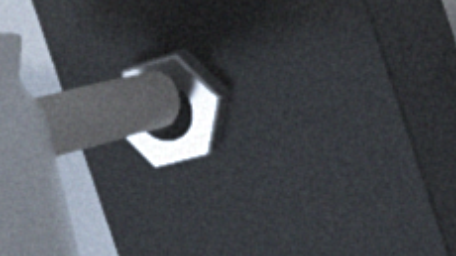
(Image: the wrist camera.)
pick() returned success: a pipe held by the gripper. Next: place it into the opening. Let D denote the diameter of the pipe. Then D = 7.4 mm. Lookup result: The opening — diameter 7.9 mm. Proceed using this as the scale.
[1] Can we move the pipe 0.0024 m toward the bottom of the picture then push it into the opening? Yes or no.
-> No. Swing the pipe's tail end 19° to the right, pivoting on its tip. Then make that move, and push it straight in.

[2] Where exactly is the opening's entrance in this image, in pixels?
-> (164, 112)

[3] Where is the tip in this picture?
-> (156, 99)

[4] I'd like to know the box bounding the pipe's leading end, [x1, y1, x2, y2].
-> [135, 70, 179, 127]

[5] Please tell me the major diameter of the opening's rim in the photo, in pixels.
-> 61 px

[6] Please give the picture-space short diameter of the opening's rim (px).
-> 55 px

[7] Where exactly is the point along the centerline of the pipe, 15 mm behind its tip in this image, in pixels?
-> (78, 119)

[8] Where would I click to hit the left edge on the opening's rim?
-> (136, 109)

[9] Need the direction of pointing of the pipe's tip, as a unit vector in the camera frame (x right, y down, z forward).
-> [0.69, -0.12, 0.71]

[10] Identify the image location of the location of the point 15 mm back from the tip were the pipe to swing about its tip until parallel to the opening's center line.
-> (112, 127)

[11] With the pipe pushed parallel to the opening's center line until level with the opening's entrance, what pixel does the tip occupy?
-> (164, 94)

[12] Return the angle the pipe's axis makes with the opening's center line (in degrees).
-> 19°
